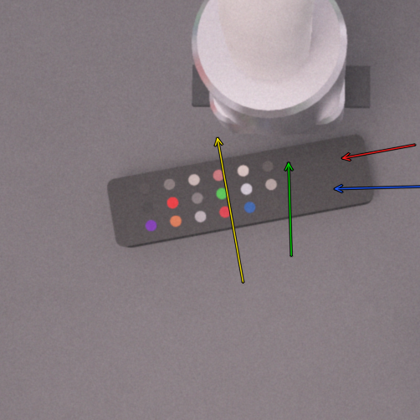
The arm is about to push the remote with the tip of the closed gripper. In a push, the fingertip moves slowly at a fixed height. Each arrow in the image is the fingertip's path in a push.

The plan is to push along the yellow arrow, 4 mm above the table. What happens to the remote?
It slides, and turns clockwise by about 40° (seen from above).
